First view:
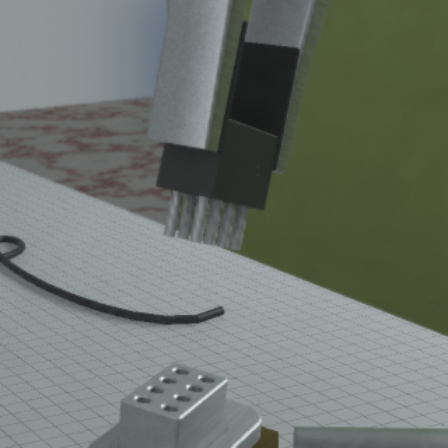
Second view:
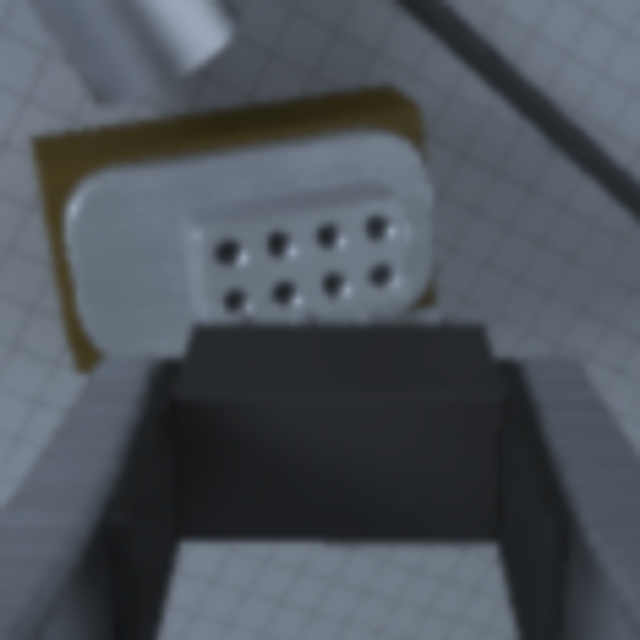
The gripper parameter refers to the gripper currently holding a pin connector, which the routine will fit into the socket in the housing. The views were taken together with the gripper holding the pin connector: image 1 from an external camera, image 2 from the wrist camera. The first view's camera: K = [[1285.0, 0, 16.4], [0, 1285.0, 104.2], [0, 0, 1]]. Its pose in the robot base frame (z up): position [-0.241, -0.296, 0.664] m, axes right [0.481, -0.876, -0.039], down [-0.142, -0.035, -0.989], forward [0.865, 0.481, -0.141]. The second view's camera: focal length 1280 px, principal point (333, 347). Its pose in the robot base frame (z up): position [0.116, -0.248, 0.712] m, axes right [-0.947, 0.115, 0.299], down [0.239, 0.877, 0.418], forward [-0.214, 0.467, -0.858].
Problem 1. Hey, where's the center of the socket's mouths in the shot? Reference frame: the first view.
(175, 388)
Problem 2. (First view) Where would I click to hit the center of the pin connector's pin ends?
(202, 243)
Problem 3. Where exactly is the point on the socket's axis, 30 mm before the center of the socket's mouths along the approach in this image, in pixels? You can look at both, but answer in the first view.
(186, 285)
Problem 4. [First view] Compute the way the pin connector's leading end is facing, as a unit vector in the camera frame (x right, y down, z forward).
[-0.21, 0.98, -0.06]
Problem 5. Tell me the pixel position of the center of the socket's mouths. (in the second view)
(307, 265)
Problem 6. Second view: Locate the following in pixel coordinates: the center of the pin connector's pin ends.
(338, 351)
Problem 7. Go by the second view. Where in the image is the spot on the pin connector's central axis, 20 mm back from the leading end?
(338, 417)
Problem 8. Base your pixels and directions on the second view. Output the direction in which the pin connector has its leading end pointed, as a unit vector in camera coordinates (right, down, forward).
[0.00, -0.36, 0.93]
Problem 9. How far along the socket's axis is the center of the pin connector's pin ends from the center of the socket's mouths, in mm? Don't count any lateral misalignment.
40 mm
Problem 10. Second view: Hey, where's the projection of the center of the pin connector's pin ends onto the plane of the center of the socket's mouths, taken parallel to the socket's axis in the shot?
(262, 272)
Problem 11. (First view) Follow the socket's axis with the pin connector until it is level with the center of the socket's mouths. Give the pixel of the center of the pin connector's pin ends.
(187, 380)
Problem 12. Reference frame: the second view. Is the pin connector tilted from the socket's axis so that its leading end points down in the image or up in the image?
Up
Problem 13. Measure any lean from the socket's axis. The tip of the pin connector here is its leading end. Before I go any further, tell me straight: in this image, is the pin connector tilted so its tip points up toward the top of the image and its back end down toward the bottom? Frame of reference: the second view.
Yes
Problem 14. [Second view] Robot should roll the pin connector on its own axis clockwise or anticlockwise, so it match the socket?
anticlockwise
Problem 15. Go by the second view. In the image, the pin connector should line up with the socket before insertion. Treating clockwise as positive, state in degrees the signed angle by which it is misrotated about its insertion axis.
+6°
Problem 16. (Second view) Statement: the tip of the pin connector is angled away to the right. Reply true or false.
true
